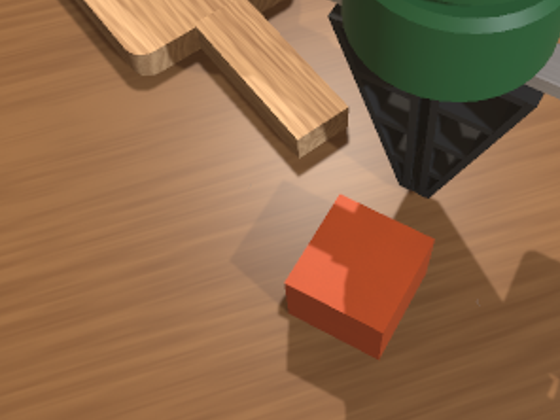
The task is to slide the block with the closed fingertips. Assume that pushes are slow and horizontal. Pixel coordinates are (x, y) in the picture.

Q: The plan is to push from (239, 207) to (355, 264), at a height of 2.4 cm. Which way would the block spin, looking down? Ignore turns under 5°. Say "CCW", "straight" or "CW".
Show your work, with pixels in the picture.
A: In the picture, it goes mostly right.
The center of mass is at (359, 277). Projected to the push's height, it's at (360, 267).
The push's line passes through the center of mass.
Pushing right, through the center of mass, slides it with almost no turn.
Answer: straight
